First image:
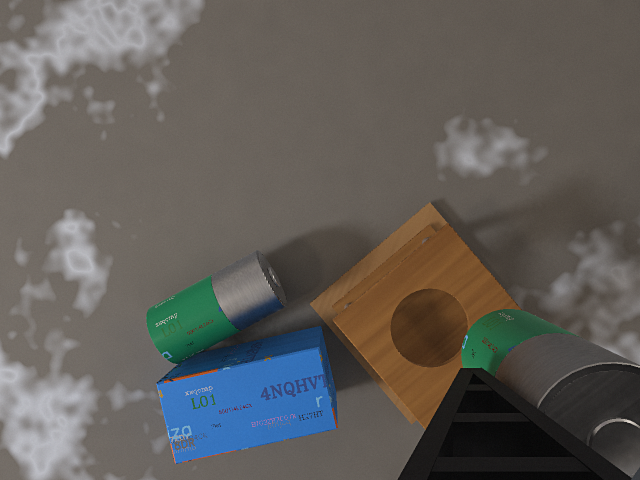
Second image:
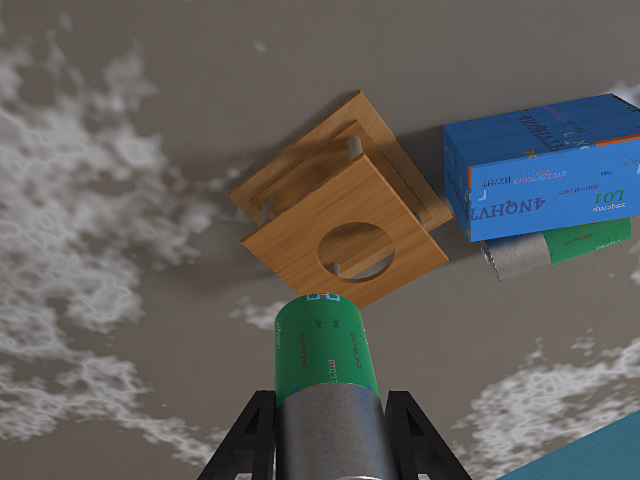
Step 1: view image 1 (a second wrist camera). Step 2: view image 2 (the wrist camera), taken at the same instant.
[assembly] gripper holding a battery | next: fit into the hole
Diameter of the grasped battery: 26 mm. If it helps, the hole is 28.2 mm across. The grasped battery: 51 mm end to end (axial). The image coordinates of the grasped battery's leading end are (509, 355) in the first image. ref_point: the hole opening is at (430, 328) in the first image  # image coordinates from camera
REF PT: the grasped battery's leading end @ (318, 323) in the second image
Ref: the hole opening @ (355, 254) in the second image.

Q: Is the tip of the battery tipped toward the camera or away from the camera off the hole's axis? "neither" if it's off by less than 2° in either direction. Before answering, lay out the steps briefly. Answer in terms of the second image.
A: Tip at (318, 323)
30 mm back along its center line: (329, 417)
If it were straight, that would be at (318, 417)
The difference has a component of 0.8 px away from the camera
At about 2.32 px/mm, that's 0.8 / 2.32 = 0.3 mm
Its tail end leans asin(0.3 / 30) = 1° that way, so its tip points toward the camera
Answer: neither
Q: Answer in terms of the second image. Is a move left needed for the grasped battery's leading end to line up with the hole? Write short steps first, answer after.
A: Tip at (318, 323), hole at (355, 254)
Gap along the axis ≈ 33.7 mm
Pushed straight in, it lands at (318, 253)
Its miss has a component of 37.6 px left
Scale that way ≈ 2.77 px/mm
Offset = 37.6 / 2.77 = 13.6 mm
Answer: No
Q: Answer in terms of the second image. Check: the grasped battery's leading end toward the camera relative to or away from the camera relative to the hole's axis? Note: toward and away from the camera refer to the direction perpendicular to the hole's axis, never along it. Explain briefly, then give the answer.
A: The second image: tip at (318, 323), hole at (355, 254)
The first image: tip at (509, 355), hole at (430, 328)
Let g be the gap along the axis, d the offset away from the second image's camera, and s the offset to the right in the second image
s ≈ -13.6 mm
In the second image it looks 19.2 mm out along the axis: 0.62 g + 0.78 d + 0.06 s = 19.2
In the first image it looks 20.1 mm out along the axis: 0.31 g - 0.71 d - 0.64 s = 20.1
Solving: g = 33.9 mm, d = -1.3 mm
Answer: Toward
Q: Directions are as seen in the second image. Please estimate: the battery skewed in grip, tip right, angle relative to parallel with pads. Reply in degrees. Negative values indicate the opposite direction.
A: -5
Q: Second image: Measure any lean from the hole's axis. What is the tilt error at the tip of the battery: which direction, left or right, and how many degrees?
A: Left, 5°
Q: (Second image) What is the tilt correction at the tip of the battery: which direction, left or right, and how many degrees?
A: Right, 5°
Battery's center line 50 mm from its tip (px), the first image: (615, 444)
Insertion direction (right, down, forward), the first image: [0.02, -0.01, 1.00]
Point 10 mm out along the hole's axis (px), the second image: (357, 272)
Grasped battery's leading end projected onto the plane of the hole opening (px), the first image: (468, 328)
